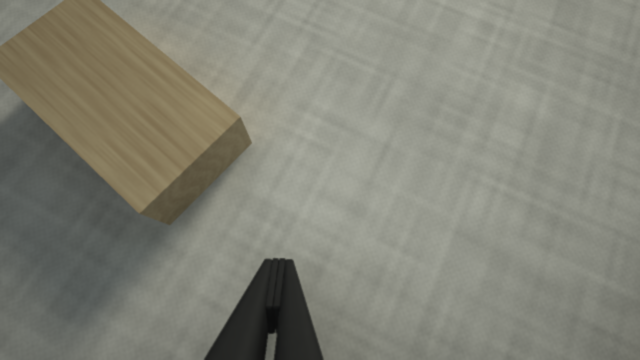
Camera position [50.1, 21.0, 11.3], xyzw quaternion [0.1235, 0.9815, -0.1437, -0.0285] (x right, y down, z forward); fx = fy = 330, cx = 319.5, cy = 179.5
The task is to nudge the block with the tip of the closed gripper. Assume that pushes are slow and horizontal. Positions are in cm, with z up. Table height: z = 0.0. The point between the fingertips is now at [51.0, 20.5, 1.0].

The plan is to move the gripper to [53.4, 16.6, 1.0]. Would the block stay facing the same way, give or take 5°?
Yes.
